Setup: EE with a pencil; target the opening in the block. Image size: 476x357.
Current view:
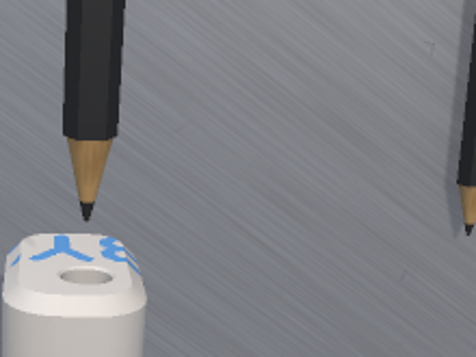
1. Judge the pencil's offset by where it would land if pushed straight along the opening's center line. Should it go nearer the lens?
No
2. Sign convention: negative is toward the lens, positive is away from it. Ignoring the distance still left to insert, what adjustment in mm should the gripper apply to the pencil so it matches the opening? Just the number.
8.7
